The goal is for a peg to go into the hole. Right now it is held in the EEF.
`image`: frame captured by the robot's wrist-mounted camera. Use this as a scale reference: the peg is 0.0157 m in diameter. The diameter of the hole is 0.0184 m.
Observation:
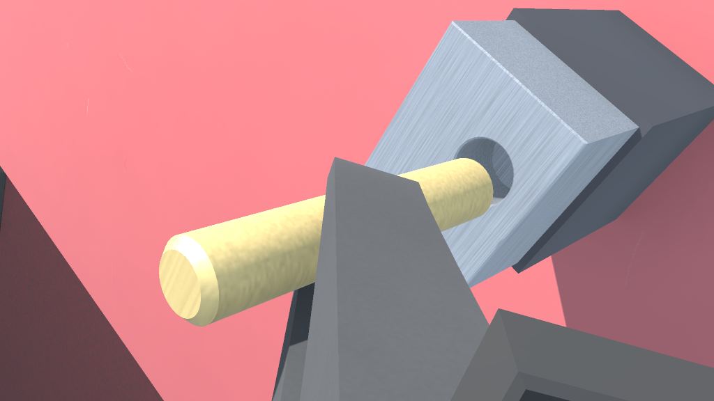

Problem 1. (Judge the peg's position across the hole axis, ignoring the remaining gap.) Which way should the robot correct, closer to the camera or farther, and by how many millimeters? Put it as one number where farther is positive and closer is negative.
+2.9 mm

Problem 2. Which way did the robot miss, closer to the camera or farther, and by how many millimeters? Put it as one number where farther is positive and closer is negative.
-2.9 mm

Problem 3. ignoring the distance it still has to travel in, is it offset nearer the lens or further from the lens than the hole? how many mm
nearer the lens, 2.9 mm

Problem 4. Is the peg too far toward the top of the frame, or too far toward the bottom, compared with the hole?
Too far toward the bottom
